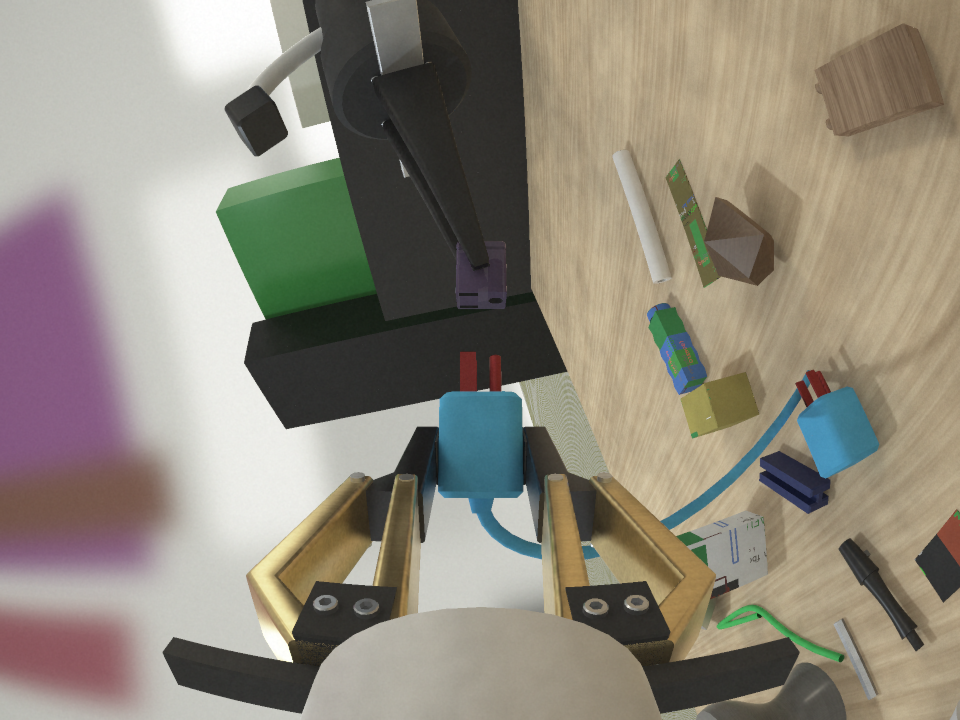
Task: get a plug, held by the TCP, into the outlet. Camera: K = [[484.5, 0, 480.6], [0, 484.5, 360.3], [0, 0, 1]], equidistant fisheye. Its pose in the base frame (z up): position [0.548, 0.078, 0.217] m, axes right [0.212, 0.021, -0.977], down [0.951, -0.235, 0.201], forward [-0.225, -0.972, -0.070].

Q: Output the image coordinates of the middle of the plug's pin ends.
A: (481, 356)
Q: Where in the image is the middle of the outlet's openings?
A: (481, 300)
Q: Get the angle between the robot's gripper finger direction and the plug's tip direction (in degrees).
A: 62°
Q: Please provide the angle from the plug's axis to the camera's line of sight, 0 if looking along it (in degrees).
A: 73°
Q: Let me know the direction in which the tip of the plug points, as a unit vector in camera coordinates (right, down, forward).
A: [0.00, -0.96, 0.28]
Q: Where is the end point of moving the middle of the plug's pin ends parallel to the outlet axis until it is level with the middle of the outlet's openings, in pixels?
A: (481, 310)
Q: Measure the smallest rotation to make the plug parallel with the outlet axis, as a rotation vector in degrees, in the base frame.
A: [0, 0, 0]
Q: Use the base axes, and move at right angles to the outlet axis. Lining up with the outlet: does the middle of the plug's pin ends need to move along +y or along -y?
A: +y
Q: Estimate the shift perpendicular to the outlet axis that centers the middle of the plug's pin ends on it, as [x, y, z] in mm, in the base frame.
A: [-0.5, 11.1, 0.1]
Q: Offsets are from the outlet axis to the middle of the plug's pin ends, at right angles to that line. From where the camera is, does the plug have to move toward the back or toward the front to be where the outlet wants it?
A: front
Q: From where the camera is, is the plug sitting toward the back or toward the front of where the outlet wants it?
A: back
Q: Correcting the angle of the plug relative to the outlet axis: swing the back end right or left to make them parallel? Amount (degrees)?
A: 0°
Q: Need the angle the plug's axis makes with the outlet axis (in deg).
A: 0°
